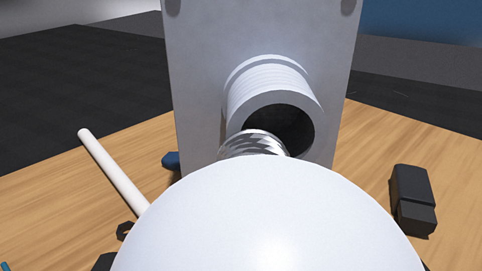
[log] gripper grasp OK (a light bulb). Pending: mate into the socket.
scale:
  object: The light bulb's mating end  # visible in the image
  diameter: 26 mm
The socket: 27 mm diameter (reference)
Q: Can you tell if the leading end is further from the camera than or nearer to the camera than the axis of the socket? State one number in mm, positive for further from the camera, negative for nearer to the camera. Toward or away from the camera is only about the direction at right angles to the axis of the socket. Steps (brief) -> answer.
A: Leading end at (252, 161), socket at (277, 137)
Gap along the axis ≈ 6.5 mm
Pushed straight in, it lands at (251, 151)
Its miss has a component of 9.3 px further from the camera
Scale that way ≈ 2.31 px/mm
Offset = 9.3 / 2.31 = 4.0 mm
Final answer: 4.0

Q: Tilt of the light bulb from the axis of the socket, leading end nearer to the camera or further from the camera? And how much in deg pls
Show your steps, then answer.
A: Leading end at (252, 161)
30 mm back along its center line: (256, 213)
If it were straight, that would be at (259, 227)
The difference has a component of 13.8 px nearer to the camera
At about 2.73 px/mm, that's 13.8 / 2.73 = 5.1 mm
Its tail end leans asin(5.1 / 30) = 10° that way, so its leading end points further from the camera
Final answer: 10° further

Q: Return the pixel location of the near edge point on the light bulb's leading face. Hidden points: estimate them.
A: (246, 130)

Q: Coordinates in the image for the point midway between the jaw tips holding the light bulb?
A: (257, 253)

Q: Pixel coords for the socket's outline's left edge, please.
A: (240, 143)

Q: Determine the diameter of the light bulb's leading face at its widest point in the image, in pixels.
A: 67

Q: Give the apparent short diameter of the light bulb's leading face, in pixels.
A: 60

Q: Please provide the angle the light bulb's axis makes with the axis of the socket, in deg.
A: 10
